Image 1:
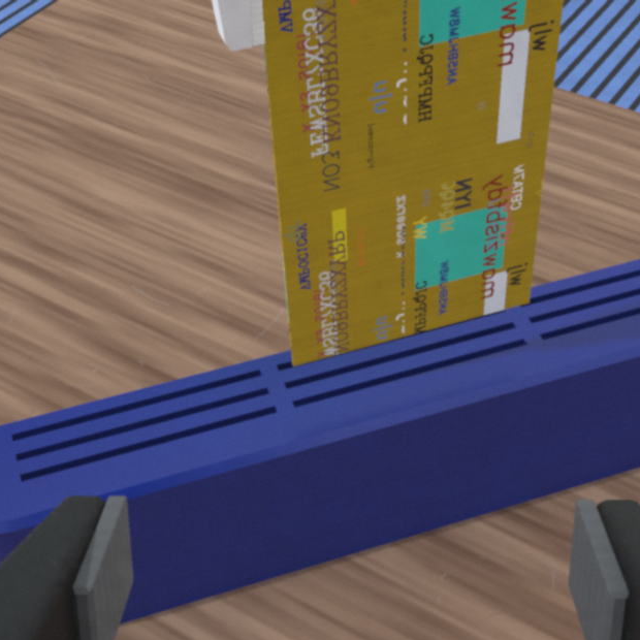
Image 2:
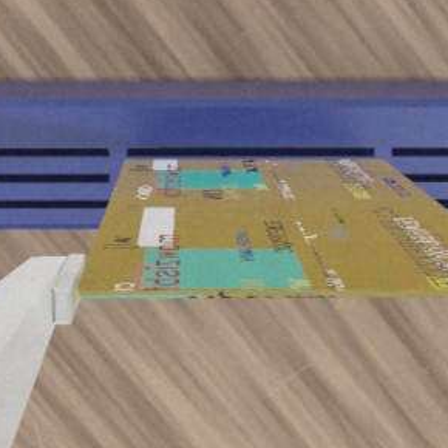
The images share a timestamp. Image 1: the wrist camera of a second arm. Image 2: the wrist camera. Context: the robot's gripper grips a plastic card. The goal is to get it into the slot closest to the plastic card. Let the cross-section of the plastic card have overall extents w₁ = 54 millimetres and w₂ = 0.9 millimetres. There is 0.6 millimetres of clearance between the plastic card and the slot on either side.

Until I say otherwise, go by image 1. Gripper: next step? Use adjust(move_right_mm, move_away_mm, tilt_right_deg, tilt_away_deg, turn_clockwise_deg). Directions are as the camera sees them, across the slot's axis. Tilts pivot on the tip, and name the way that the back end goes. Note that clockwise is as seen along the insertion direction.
adjust(0.0, 0.0, 0, 0, 0)
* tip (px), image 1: (413, 333)
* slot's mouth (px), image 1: (412, 372)
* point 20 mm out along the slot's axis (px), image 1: (413, 305)
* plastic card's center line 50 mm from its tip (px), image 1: (416, 136)
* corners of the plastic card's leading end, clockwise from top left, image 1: (298, 362), (521, 302), (523, 305), (299, 365)
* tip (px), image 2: (254, 161)
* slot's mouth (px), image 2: (250, 152)
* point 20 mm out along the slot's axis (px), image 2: (257, 168)
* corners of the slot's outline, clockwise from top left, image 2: (128, 147), (373, 147), (372, 156), (128, 156)
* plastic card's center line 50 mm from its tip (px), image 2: (279, 218)
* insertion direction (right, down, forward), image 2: [-0.01, -0.12, 0.99]
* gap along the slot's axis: 12 mm
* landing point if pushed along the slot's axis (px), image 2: (250, 152)
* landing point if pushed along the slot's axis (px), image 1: (412, 372)
